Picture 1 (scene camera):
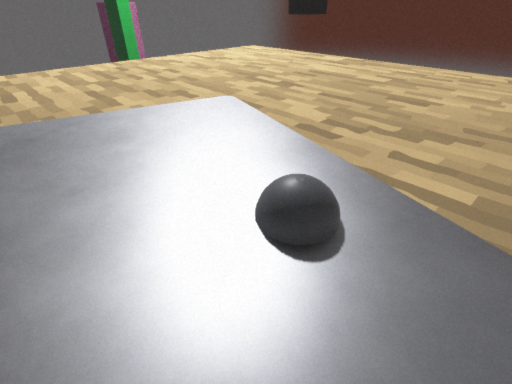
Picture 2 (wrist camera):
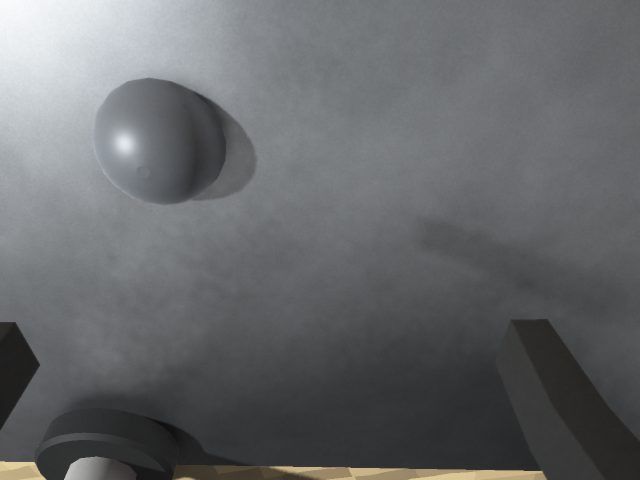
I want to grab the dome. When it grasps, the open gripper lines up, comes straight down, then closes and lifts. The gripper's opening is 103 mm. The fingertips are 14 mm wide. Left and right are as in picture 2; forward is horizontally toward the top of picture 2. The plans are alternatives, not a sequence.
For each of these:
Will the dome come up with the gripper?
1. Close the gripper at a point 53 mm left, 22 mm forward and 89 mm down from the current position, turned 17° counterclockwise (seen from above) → No
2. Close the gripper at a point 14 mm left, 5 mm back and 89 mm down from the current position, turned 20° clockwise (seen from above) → No
